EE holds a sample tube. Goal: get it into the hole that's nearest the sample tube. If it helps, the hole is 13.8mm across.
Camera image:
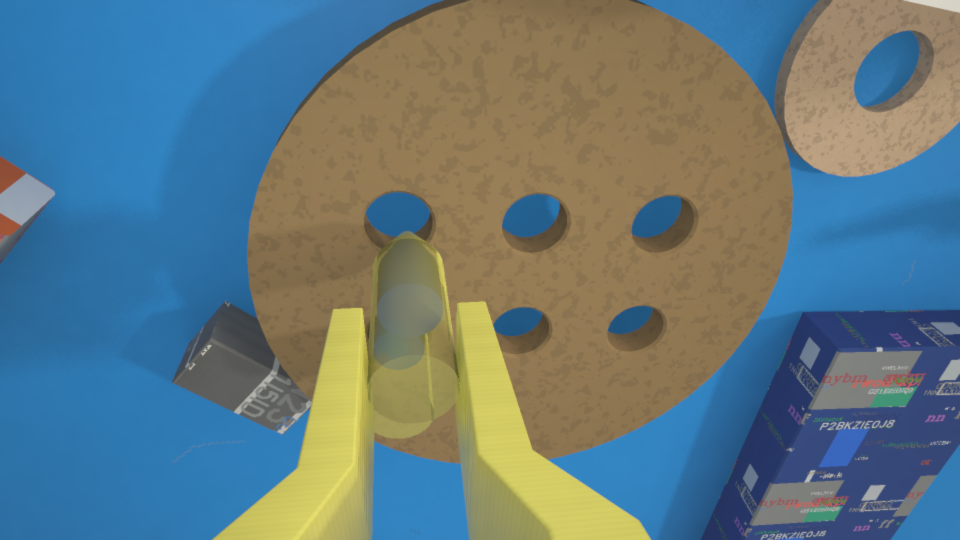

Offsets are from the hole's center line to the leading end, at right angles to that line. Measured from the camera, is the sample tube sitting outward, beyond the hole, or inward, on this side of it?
Outward

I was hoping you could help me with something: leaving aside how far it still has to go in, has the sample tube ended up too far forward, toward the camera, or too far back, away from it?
back

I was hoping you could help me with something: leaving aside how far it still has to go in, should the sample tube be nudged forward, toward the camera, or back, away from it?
forward

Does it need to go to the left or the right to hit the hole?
left

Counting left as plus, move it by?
1.6 mm

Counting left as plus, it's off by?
-1.6 mm
